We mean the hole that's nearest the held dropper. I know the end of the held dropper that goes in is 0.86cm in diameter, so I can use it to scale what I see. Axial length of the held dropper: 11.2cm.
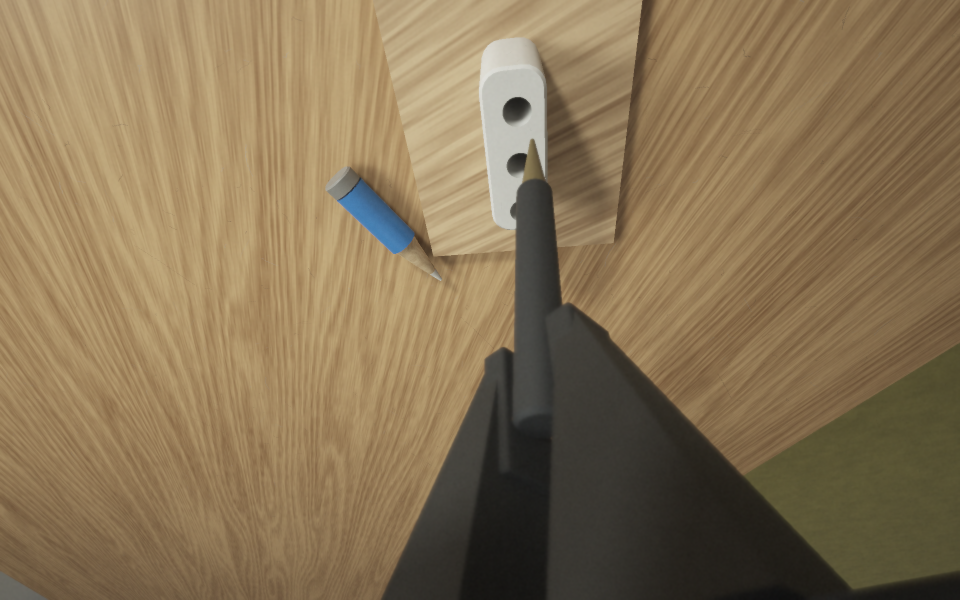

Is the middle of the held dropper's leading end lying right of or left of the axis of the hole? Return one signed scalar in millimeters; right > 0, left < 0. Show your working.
Tip at [532, 140], hole at [517, 112]
Gap along the axis ≈ 23.2 mm
Pushed straight in, it lands at [528, 115]
Its miss has a component of 11.2 px right
Scale that way ≈ 2.55 px/mm
Offset = 11.2 / 2.55 = 4.4 mm
So: 4.4
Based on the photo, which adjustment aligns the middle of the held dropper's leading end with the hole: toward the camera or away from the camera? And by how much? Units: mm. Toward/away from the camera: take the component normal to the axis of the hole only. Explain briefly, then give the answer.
Tip at [532, 140], hole at [517, 112]
Gap along the axis ≈ 23.2 mm
Pushed straight in, it lands at [528, 115]
Its miss has a component of 5.7 px away from the camera
Scale that way ≈ 2.54 px/mm
Offset = 5.7 / 2.54 = 2.2 mm
So: 2.2 mm toward
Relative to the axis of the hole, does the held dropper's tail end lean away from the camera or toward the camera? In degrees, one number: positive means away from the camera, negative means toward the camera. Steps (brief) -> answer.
Tip at [532, 140]
50 mm back along its center line: [535, 223]
If it were straight, that would be at [543, 218]
The difference has a component of 4.3 px away from the camera
At about 3.03 px/mm, that's 4.3 / 3.03 = 1.4 mm
Its tail end leans asin(1.4 / 50) = 2° that way, so its tip points toward the camera
So: 2
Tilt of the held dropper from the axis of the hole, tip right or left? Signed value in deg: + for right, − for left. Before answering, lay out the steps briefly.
Tip at [532, 140]
50 mm back along its center line: [535, 223]
If it were straight, that would be at [543, 218]
The difference has a component of 8.3 px left
At about 3.64 px/mm, that's 8.3 / 3.64 = 2.3 mm
Its tail end leans asin(2.3 / 50) = 3° that way, so its tip points right
So: 3
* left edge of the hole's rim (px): [502, 114]
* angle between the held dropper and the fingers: 4°
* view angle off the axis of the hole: 21°
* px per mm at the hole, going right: 2.6
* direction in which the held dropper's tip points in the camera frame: [0.07, -0.72, 0.70]
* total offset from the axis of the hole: 4.9 mm
